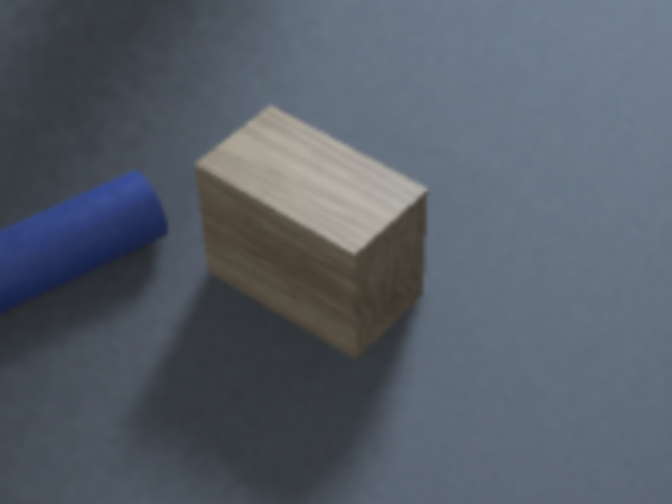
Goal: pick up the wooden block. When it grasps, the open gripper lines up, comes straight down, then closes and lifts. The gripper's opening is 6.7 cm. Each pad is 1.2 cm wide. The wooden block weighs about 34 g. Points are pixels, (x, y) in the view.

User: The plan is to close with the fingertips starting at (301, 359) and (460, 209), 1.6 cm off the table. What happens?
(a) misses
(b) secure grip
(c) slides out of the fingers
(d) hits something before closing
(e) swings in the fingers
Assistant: b
